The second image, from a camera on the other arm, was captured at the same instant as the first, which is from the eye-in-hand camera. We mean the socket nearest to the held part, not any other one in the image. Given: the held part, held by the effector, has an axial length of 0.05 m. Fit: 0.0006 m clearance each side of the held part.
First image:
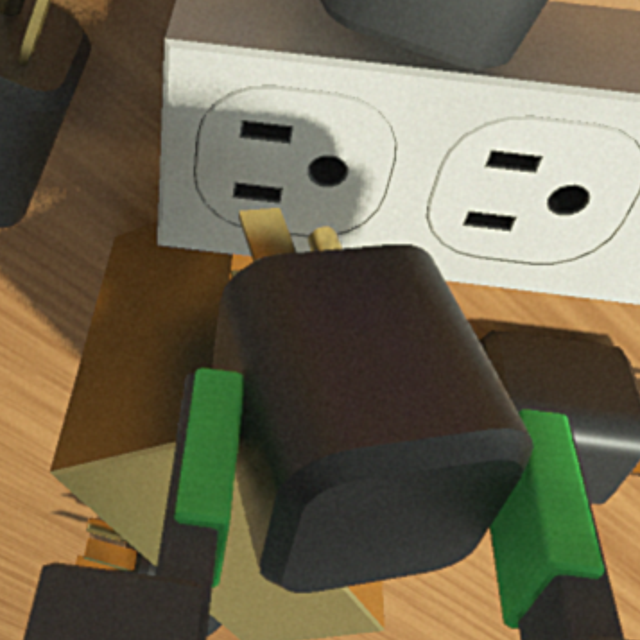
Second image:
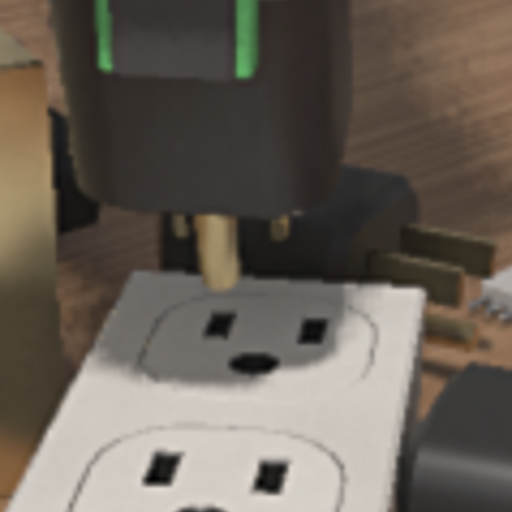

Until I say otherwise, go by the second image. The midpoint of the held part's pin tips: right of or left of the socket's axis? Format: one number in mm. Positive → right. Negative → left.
-4.2
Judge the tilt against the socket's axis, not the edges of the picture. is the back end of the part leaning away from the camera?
no
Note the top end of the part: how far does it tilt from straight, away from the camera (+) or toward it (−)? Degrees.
-17°
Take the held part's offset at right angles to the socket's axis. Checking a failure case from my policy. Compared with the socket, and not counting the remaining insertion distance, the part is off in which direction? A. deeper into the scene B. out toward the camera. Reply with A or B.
A
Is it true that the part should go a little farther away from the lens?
No
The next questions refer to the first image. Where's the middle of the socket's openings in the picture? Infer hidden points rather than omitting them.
[292, 167]
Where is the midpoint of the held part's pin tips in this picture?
[285, 238]
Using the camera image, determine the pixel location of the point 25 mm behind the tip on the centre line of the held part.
[332, 363]
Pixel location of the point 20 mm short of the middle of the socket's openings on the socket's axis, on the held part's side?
[288, 249]
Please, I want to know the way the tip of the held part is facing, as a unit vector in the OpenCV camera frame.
[-0.20, -0.70, 0.69]
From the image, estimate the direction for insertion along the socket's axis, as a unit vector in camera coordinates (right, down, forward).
[0.11, -0.69, 0.72]
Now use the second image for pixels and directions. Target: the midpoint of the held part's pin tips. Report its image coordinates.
[227, 251]
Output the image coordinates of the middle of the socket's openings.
[260, 344]
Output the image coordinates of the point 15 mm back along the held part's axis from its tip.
[219, 158]
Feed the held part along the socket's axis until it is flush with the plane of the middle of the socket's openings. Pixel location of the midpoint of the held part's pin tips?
[228, 341]
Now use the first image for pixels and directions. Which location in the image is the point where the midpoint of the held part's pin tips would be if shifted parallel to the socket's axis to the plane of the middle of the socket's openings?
[288, 187]
